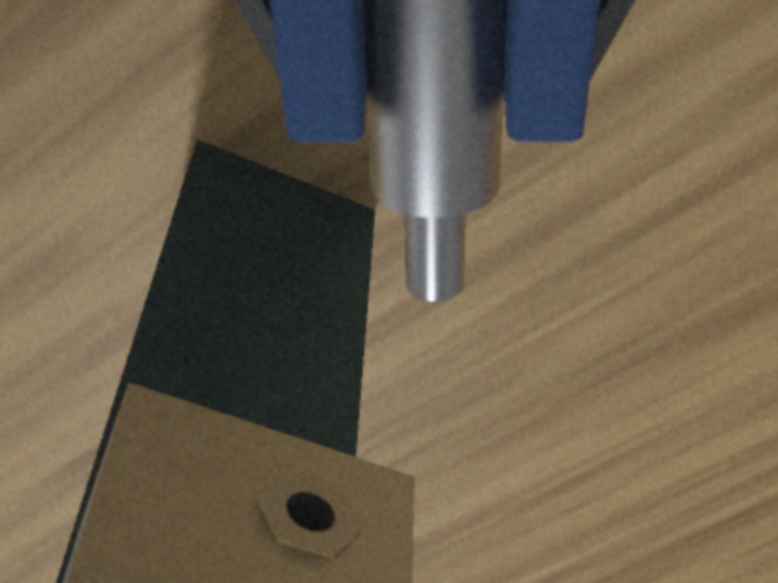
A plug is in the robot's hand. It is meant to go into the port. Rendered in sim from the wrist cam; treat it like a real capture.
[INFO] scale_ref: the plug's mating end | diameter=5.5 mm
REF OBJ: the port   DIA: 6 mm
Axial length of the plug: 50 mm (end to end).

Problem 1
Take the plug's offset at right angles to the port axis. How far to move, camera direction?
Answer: 2 mm away from the camera.
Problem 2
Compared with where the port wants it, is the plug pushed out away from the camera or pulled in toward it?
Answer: Pulled in
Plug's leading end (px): [435, 291]
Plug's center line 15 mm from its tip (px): [435, 141]
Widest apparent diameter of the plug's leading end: 41 px
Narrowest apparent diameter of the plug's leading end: 23 px
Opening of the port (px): [310, 511]
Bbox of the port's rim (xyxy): [285, 491, 335, 532]
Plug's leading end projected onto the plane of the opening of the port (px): [308, 524]
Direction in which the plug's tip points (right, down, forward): [0.00, 0.72, 0.69]
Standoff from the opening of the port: 35 mm
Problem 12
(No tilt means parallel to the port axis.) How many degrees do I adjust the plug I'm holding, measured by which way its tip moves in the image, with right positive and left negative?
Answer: -24°
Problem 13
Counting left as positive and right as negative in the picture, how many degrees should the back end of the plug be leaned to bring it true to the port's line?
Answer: -24°
